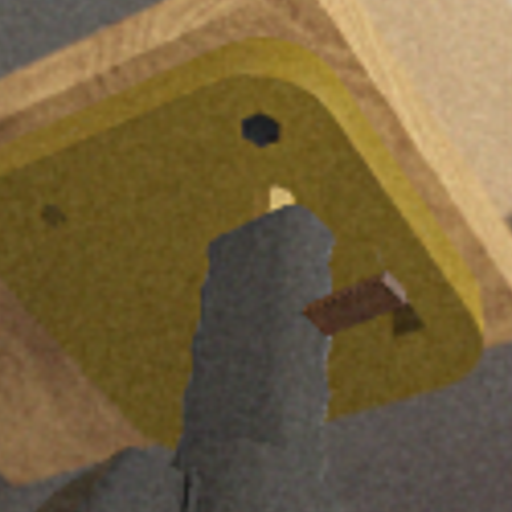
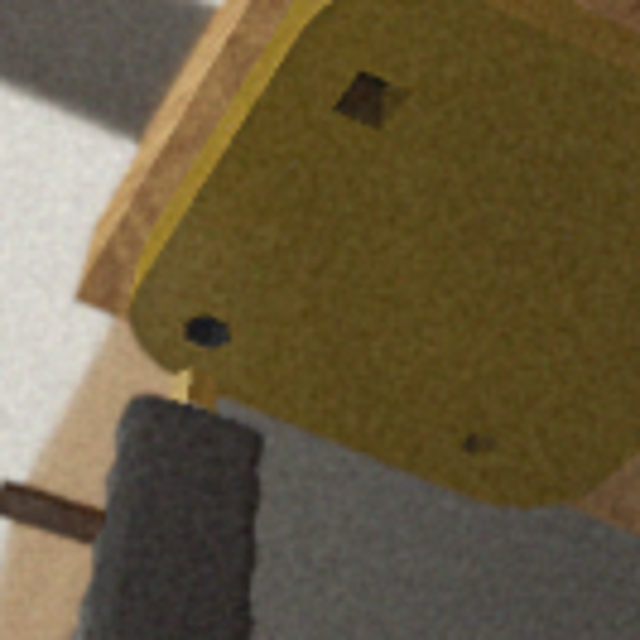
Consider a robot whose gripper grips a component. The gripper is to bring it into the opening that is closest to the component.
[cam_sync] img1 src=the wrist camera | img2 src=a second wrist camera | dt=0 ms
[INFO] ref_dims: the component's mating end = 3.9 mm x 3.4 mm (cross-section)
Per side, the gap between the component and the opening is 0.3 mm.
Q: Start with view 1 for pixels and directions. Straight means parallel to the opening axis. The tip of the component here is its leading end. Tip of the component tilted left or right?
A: Left
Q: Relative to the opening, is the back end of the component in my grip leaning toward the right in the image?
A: Yes
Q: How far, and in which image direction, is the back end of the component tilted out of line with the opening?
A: 3° to the right
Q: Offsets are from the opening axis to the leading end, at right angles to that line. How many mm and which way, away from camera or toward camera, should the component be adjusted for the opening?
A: 1.2 mm toward the camera.
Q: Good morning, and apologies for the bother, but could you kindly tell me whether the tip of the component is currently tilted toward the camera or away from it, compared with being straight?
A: Toward
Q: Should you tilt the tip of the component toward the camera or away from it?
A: away
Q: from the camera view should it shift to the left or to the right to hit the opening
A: to the left
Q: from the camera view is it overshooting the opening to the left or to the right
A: to the right
